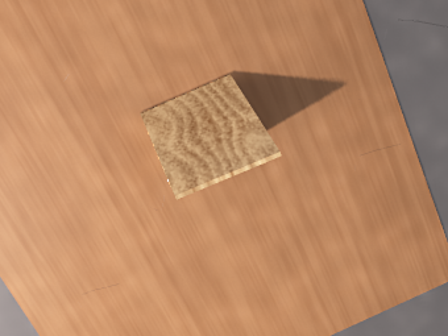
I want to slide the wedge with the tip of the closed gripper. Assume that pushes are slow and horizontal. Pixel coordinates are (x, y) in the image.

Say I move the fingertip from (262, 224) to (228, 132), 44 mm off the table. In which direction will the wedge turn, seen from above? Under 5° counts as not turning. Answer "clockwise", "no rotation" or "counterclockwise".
counterclockwise
